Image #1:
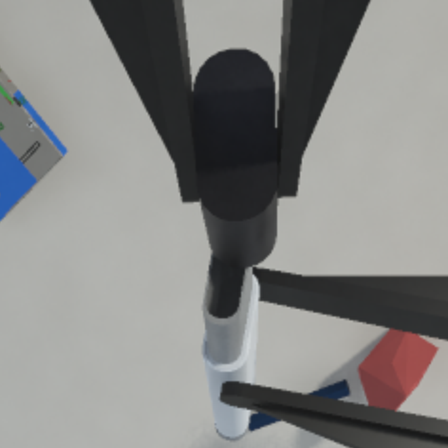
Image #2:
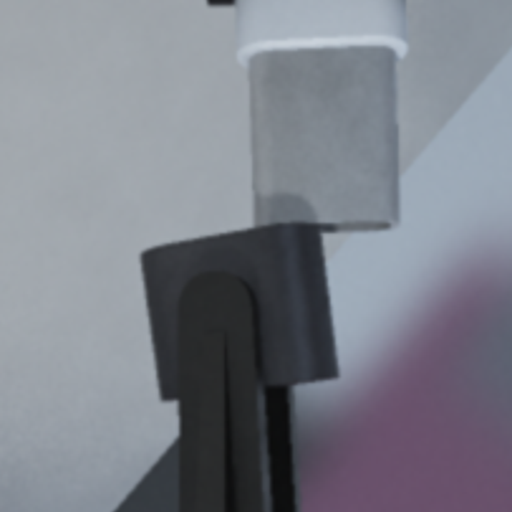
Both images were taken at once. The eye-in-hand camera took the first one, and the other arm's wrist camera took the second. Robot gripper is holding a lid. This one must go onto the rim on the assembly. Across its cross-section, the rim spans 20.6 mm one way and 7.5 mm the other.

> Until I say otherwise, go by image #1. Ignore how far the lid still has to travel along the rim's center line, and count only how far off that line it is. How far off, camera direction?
13.5 mm too far from the camera.

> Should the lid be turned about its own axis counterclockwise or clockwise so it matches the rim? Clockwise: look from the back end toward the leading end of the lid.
clockwise

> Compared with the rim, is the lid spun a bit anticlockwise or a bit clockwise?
anticlockwise

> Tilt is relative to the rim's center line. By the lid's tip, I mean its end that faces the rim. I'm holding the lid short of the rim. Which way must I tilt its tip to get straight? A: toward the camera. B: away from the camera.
A

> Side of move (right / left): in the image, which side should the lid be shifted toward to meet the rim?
Left

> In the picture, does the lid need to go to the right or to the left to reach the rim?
It needs to go to the left.

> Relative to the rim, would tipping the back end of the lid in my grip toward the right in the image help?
Yes

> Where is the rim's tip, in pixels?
(227, 271)

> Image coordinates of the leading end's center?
(241, 196)

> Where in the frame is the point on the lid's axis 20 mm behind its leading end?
(235, 139)

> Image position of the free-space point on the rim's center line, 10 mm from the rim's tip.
(226, 246)

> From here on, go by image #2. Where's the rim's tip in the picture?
(327, 228)

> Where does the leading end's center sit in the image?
(229, 241)

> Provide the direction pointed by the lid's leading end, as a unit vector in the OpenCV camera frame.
[-0.13, -0.99, -0.09]

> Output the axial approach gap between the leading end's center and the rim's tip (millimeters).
1.3 mm

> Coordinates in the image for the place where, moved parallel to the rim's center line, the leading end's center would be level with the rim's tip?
(229, 231)

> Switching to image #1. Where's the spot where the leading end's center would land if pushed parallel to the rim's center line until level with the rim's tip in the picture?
(241, 200)

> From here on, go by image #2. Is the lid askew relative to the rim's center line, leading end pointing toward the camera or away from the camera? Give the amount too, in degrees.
toward, 1°

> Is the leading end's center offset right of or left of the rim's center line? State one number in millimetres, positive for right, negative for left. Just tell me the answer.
-13.8
